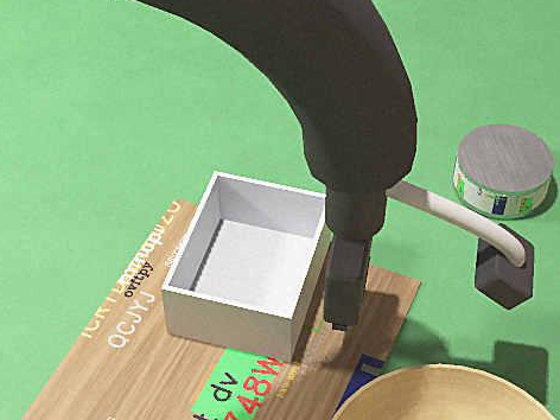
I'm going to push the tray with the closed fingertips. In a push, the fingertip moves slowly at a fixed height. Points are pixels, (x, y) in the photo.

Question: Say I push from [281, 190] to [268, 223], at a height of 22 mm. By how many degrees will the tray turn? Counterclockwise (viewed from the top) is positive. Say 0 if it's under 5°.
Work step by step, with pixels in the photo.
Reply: In the photo, it goes mostly down.
The center of mass is at [251, 268].
The push's line passes through the center of mass.
Pushing down, through the center of mass, slides it with almost no turn.
Answer: 0
